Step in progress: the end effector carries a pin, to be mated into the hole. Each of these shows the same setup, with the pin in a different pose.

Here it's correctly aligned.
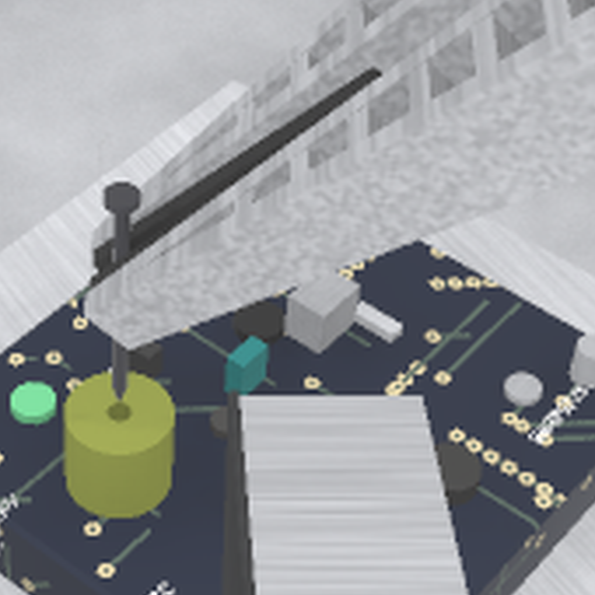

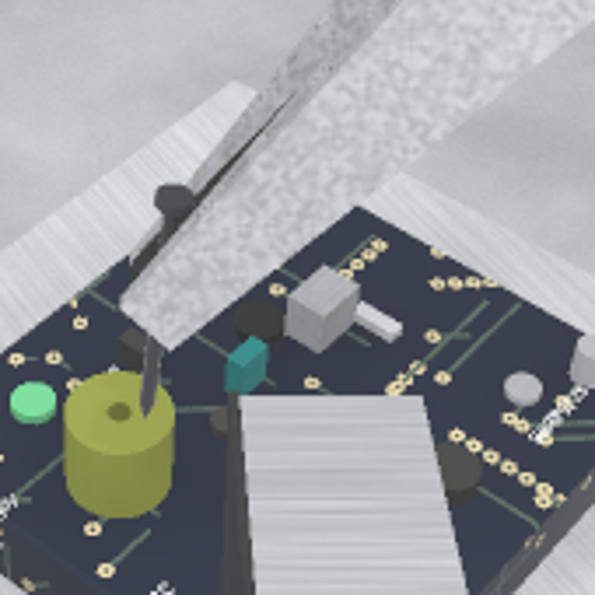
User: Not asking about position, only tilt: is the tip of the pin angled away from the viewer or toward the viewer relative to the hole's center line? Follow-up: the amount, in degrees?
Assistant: Toward, 3.1°
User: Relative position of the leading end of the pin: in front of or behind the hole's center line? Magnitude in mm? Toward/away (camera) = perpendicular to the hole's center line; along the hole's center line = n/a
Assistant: In front, 5.4 mm
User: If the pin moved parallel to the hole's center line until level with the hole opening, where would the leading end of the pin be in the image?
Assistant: [144, 448]

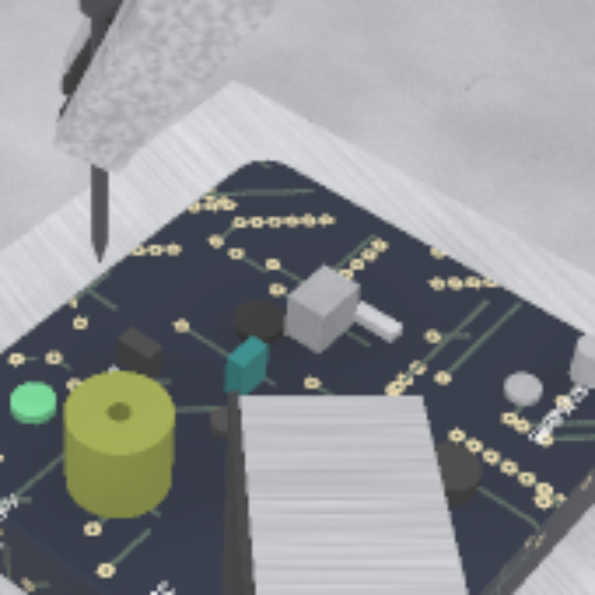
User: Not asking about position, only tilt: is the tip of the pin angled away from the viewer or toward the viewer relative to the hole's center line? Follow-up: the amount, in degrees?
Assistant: Toward, 6.1°
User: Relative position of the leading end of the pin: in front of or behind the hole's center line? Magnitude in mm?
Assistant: Behind, 1.8 mm
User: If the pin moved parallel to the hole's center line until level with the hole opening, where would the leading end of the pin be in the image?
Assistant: [99, 400]

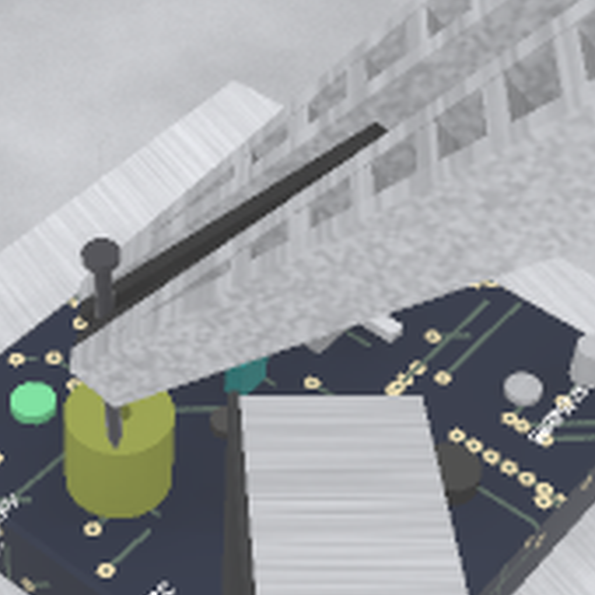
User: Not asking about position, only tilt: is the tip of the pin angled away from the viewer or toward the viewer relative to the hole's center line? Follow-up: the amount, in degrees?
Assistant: Away, 2.2°
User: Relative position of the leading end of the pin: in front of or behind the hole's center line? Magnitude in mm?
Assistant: In front, 7.3 mm
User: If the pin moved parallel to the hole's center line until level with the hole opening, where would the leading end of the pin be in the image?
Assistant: [115, 460]
